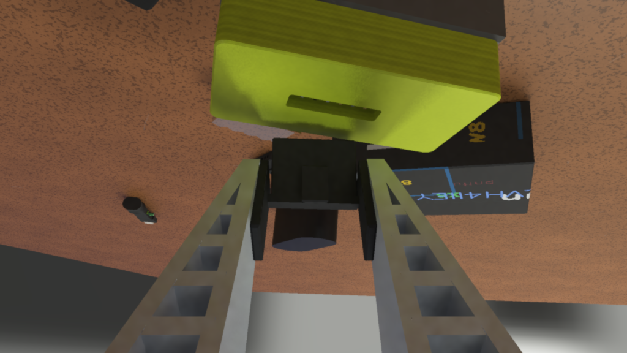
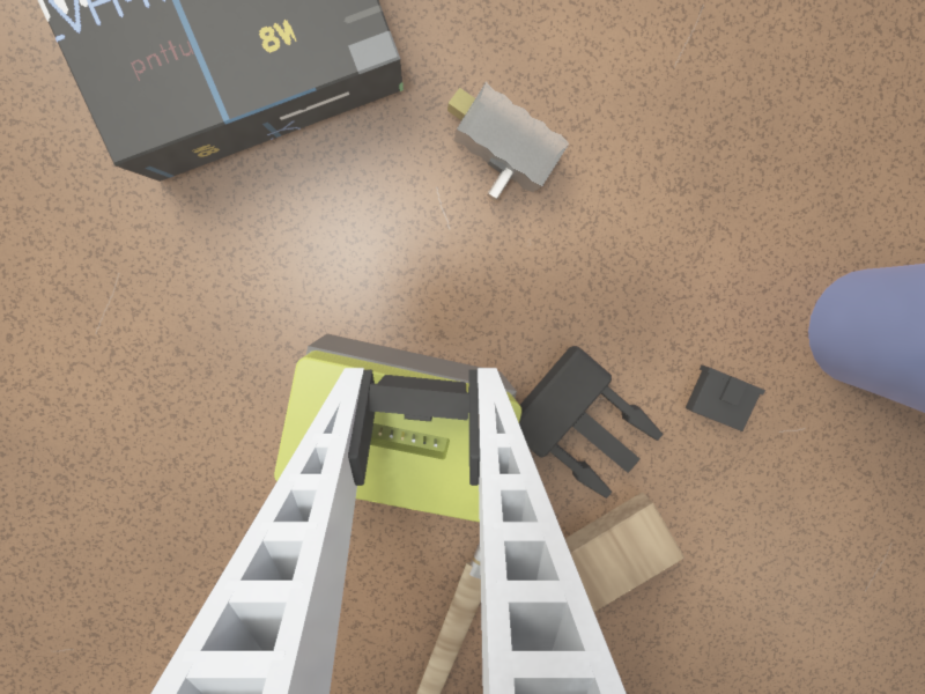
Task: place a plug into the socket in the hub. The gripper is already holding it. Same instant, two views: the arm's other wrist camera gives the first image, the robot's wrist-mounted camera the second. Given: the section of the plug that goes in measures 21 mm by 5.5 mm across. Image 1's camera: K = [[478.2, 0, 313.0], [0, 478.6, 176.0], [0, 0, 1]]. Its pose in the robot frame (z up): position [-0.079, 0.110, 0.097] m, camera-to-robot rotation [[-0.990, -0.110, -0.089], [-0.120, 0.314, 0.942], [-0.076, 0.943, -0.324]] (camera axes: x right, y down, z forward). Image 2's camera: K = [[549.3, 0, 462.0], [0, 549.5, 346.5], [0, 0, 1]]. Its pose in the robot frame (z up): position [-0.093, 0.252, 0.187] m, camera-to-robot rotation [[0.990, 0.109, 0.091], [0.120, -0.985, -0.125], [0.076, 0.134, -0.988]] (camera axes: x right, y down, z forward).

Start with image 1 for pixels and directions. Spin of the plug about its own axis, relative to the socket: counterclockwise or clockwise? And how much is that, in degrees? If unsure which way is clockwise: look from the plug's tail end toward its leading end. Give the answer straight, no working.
8° counterclockwise
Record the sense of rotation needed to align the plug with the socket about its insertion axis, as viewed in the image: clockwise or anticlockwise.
clockwise
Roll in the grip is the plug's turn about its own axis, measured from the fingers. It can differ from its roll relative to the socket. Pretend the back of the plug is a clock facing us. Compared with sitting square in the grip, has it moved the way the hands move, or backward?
It has moved the way the hands move, 6°.
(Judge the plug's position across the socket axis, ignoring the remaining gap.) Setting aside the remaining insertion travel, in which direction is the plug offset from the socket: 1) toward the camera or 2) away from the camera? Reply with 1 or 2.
2
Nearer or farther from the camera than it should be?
farther
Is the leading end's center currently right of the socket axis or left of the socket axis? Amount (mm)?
4.2 mm left
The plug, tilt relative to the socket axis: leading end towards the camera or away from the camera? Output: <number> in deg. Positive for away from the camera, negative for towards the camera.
-1
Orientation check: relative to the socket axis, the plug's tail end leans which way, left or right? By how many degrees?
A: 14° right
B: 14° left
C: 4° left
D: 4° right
D
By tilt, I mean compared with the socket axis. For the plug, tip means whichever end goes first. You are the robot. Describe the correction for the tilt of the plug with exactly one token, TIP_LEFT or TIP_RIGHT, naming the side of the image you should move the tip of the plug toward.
TIP_RIGHT
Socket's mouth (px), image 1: (333, 108)
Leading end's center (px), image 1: (313, 142)
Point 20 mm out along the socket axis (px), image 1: (327, 192)
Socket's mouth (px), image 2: (407, 441)
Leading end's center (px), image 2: (424, 388)
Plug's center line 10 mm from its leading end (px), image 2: (421, 396)
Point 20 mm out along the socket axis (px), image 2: (405, 468)
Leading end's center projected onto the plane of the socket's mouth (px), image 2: (424, 386)
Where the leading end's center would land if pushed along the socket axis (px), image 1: (314, 133)
